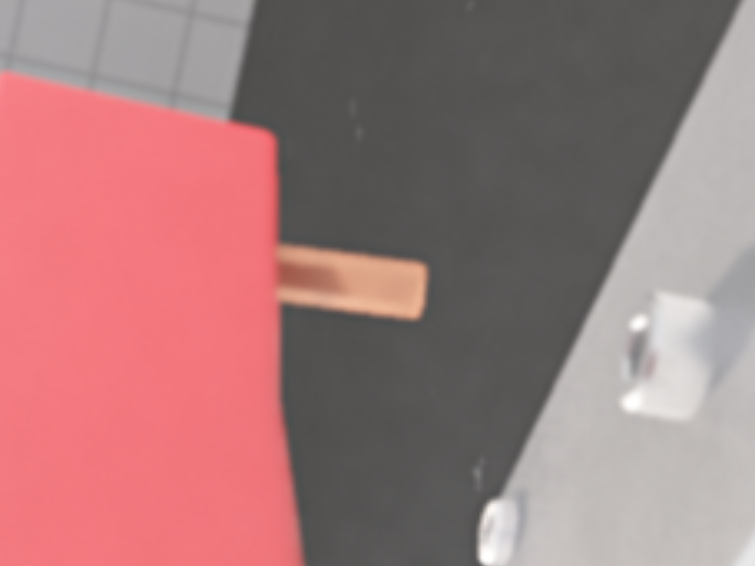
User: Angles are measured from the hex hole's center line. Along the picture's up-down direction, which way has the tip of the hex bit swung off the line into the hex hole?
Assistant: Upward

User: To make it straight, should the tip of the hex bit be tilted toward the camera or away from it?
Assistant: The tip should be tilted 10.1° away from the camera.

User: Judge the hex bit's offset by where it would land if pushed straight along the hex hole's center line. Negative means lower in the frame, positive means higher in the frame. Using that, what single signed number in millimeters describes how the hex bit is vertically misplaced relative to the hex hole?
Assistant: +0.7 mm

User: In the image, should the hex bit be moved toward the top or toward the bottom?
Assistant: Bottom

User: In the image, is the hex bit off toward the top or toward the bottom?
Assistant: Top
